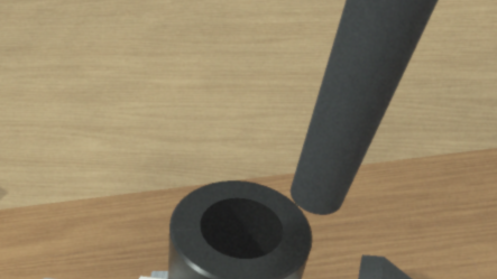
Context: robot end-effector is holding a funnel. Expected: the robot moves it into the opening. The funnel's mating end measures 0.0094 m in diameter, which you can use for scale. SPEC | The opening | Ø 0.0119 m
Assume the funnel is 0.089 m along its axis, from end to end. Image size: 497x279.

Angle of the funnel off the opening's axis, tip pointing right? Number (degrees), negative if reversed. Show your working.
Tip at [316, 195]
20 mm back along its center line: [363, 72]
If it were straight, that would be at [353, 68]
The difference has a component of 9.9 px right
At about 8.86 px/mm, that's 9.9 / 8.86 = 1.1 mm
Its back end leans asin(1.1 / 20) = 3° that way, so its tip points left
So: -3
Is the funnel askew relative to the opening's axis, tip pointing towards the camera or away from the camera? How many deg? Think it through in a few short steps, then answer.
If it were straight, the funnel would be seen about 49° from end-on
It's seen about 48° from end-on
Its back end leans 49 - 48 = 1° towards the camera, so its tip points away from the camera
So: away, 1 degree
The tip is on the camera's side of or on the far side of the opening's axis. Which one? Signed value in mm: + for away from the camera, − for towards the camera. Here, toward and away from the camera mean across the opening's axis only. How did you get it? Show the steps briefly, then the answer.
Tip at [316, 195], opening at [241, 226]
Gap along the axis ≈ 4.6 mm
Pushed straight in, it lands at [309, 218]
Its miss has a component of 23.8 px away from the camera
Scale that way ≈ 4.89 px/mm
Offset = 23.8 / 4.89 = 4.9 mm
So: 4.9
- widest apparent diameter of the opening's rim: 83 px
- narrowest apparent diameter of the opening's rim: 60 px
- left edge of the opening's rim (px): [201, 217]
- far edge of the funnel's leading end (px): [319, 177]
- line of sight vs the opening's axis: 44 degrees
